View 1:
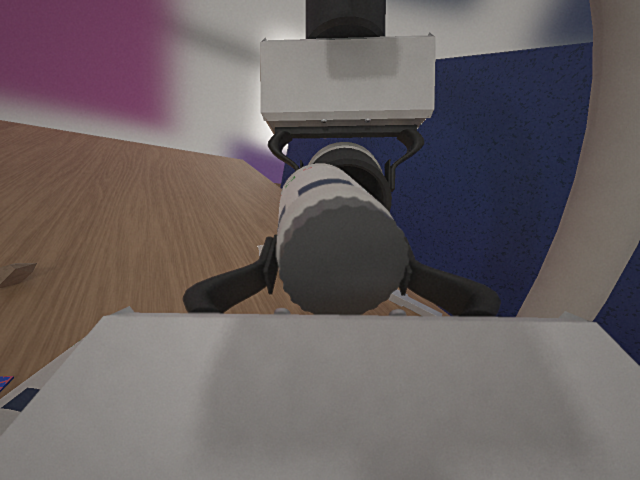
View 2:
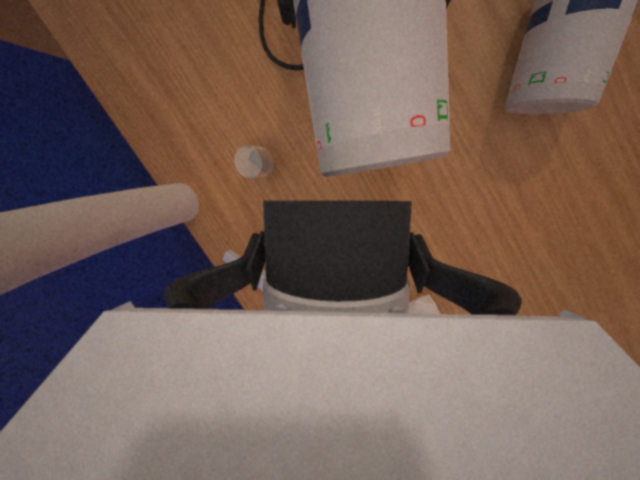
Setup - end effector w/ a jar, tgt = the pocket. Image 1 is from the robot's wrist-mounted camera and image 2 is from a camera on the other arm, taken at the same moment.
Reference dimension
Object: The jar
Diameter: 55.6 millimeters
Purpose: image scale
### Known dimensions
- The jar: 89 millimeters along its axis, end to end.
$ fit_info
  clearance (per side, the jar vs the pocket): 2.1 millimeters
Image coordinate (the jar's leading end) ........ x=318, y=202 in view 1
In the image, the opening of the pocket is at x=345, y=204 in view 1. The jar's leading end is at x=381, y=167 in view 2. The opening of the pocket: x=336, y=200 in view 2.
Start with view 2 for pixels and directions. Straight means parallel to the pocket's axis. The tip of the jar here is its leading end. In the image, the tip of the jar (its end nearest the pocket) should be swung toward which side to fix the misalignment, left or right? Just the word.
left
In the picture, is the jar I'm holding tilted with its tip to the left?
No
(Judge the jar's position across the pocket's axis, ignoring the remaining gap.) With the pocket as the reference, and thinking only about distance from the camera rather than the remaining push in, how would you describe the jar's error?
Closer to the camera than the target
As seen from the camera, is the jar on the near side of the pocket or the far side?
near
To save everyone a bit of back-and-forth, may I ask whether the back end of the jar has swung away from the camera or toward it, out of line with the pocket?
Toward
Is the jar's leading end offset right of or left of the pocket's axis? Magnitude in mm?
Right, 21.1 mm
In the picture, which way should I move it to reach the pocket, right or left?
left
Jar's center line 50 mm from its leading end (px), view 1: x=329, y=230
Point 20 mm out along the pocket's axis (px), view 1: x=347, y=216
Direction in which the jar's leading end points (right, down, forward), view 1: [-0.13, -0.43, 0.89]
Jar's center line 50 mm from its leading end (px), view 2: x=369, y=40
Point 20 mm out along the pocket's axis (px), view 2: x=336, y=159
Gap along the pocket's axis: 15.0 mm
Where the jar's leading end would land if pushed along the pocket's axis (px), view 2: x=380, y=201
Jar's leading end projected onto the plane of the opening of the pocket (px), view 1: x=319, y=195
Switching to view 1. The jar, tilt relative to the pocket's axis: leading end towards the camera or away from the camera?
Away
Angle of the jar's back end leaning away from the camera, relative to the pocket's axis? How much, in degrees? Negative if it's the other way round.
-5.2
